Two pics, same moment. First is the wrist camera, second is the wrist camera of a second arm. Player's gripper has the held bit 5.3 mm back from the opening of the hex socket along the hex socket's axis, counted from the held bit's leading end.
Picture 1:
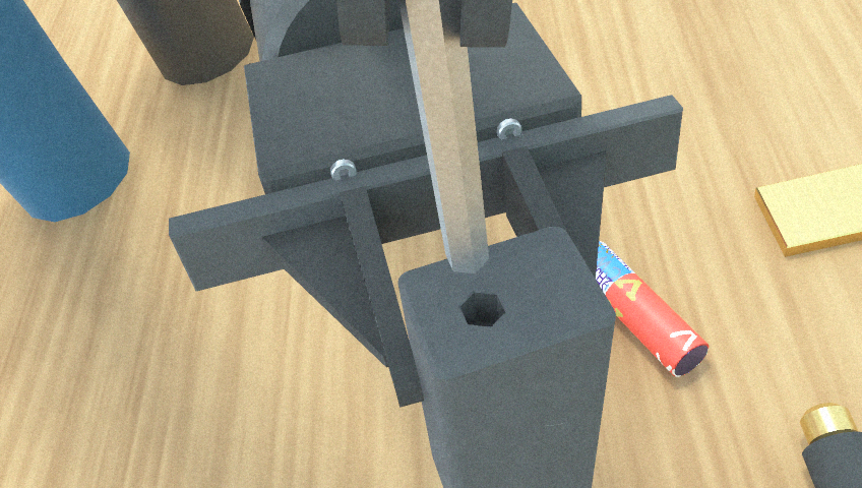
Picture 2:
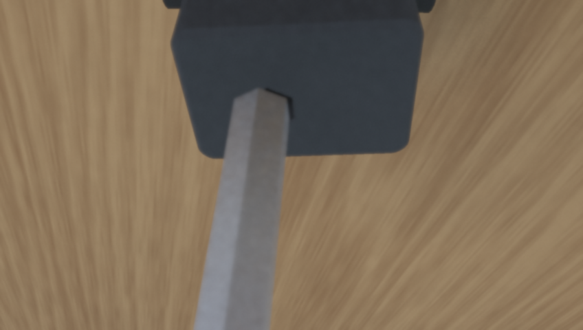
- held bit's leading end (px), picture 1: (467, 257)
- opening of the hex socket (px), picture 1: (482, 308)
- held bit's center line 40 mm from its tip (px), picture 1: (435, 39)
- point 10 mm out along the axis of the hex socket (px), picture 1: (479, 263)
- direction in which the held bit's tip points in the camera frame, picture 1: [0.12, 0.56, 0.82]
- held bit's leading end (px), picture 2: (262, 106)
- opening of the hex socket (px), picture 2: (269, 110)
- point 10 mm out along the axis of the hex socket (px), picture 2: (265, 174)
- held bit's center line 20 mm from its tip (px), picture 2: (238, 287)
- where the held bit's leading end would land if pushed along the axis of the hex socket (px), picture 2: (264, 74)
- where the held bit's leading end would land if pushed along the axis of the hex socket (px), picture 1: (469, 281)

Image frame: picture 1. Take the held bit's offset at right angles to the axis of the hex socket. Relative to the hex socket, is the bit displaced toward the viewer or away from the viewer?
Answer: Away from the viewer

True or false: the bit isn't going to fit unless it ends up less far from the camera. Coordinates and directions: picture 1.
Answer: True

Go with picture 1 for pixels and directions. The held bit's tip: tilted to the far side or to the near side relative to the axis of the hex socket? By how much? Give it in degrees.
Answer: far side, 7.0°

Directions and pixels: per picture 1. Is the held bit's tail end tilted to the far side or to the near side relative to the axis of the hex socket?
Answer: near side

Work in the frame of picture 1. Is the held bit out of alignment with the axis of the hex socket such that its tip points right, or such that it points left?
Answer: right

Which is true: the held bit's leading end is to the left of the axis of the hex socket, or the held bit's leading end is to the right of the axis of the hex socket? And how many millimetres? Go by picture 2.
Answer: left, 0.8 mm
